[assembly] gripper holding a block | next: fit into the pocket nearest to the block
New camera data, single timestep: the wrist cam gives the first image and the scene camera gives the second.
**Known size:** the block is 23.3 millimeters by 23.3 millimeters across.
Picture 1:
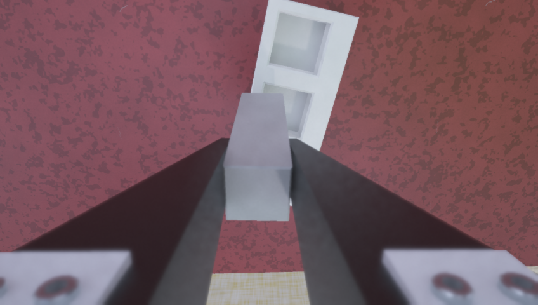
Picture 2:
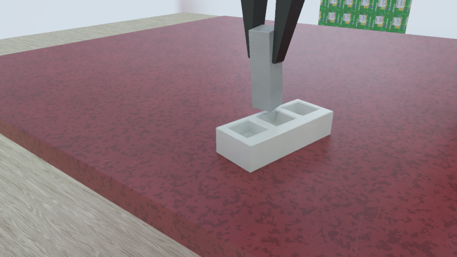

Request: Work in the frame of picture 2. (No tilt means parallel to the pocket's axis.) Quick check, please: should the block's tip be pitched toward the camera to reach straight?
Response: Yes
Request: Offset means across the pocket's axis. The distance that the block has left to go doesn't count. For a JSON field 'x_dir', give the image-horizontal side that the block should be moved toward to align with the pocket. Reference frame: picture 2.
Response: right
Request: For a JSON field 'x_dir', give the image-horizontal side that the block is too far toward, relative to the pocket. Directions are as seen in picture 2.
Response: left
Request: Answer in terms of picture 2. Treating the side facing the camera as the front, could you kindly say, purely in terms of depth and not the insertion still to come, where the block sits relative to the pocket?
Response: Behind it
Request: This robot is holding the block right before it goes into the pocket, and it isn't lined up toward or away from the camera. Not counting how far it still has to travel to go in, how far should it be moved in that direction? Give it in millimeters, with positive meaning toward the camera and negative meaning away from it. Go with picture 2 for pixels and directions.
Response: +8.6 mm
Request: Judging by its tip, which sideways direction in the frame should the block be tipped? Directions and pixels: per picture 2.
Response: Left
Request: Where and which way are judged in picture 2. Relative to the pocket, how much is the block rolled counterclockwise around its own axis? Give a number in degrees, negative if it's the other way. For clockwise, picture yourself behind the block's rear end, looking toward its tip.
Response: 11.1
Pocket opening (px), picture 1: [283, 112]
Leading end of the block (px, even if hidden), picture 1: [262, 112]
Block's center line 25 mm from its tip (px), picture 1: [261, 129]
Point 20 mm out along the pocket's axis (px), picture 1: [285, 121]
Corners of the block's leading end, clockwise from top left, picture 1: [243, 93], [281, 94], [280, 129], [243, 129]
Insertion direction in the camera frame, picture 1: [-0.02, -0.37, 0.93]
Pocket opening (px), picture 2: [276, 117]
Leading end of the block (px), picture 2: [267, 105]
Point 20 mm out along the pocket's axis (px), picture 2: [277, 99]
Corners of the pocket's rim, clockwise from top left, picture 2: [256, 116], [275, 109], [295, 118], [276, 125]
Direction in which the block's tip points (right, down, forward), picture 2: [0.08, 0.87, 0.49]
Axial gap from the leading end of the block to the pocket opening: 9.2 mm
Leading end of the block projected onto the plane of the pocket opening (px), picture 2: [267, 113]
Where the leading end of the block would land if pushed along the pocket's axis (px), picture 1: [262, 108]
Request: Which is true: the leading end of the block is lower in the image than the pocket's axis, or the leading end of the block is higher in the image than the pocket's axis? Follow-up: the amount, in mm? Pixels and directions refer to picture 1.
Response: 2.6 mm higher
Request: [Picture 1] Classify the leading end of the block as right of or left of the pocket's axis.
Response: Left
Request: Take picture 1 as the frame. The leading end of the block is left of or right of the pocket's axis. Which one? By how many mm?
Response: 12.7 mm left
